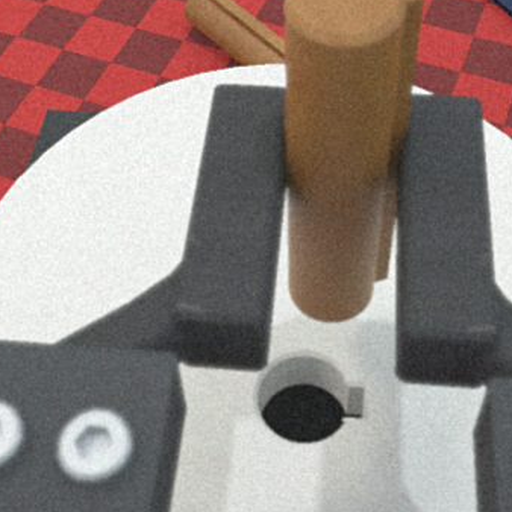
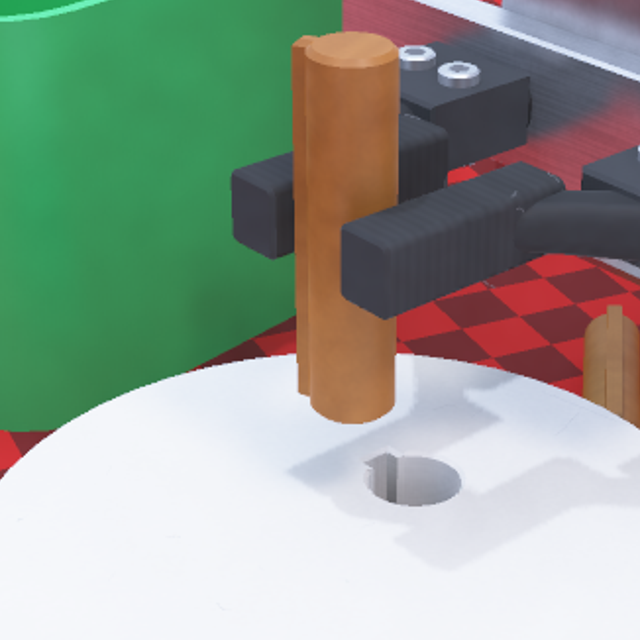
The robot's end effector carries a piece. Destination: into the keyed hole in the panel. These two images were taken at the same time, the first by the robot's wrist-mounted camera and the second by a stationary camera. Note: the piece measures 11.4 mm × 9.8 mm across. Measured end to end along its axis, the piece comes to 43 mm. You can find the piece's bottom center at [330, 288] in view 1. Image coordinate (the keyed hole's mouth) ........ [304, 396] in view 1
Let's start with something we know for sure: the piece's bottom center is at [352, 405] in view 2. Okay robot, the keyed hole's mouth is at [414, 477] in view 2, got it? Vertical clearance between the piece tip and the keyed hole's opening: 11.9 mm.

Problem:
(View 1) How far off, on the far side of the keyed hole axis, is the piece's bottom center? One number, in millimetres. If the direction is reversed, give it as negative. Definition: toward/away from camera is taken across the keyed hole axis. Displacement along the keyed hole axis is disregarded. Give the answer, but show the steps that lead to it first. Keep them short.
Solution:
View 1: bottom at [330, 288], keyed hole at [304, 396]
View 2: bottom at [352, 405], keyed hole at [414, 477]
Let g be the gap along the axis, d the offset away from view 1's camera, and s the offset to the right in view 1
s ≈ 2.7 mm
In view 1 it looks 11.9 mm out along the axis: 0.44 g + 0.9 d - 0.02 s = 11.9
In view 2 it looks 8.1 mm out along the axis: 0.84 g - 0.38 d + 0.38 s = 8.1
Solving: g = 11.8 mm, d = 7.5 mm
Answer: 7.5
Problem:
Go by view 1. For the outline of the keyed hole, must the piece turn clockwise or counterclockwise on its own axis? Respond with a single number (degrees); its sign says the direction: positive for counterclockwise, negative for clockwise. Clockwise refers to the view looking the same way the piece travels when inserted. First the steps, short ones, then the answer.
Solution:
Across its bottom, its midline runs from [289, 300] to [371, 276]
Matched to the keyed hole, that would run from [287, 285] to [374, 291]
So it's rolled about 23° counterclockwise
Answer: -23
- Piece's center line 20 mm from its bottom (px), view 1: [336, 178]
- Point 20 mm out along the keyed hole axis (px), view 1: [305, 307]
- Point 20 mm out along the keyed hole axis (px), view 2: [417, 330]
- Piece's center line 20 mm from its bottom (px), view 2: [352, 247]
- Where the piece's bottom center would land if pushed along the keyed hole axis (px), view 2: [352, 492]
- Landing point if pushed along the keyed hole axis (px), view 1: [328, 340]
